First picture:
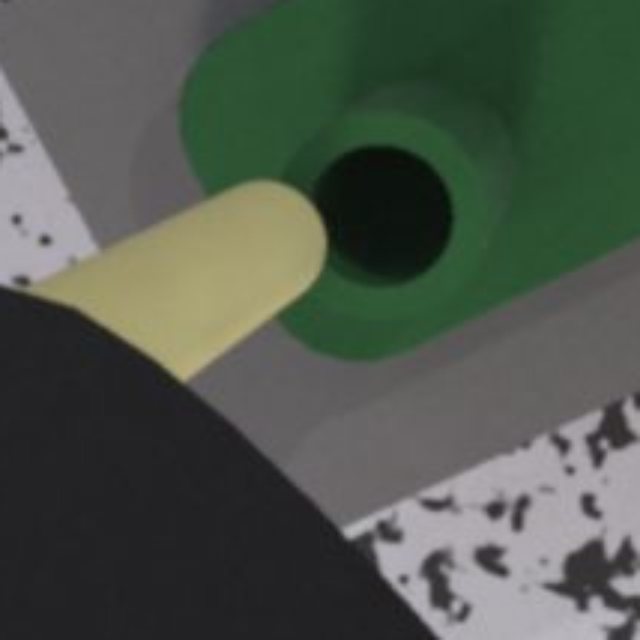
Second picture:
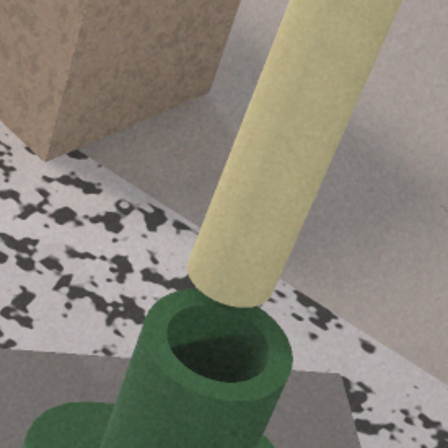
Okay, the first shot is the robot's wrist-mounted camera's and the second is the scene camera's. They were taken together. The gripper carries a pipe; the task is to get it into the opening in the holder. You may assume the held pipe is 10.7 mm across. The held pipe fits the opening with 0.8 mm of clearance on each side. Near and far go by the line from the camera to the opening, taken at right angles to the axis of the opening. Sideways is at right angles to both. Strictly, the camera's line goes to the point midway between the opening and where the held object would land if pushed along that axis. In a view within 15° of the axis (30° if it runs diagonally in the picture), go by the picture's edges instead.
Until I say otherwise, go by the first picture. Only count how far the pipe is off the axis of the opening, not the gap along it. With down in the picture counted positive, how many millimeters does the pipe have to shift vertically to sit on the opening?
-2.5 mm
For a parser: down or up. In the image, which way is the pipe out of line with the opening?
down
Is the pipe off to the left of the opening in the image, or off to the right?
It's off to the left.
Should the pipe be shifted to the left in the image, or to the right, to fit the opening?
It should be shifted to the right.
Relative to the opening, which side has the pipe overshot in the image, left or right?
Left
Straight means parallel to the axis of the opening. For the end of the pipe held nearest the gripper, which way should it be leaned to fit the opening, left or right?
right
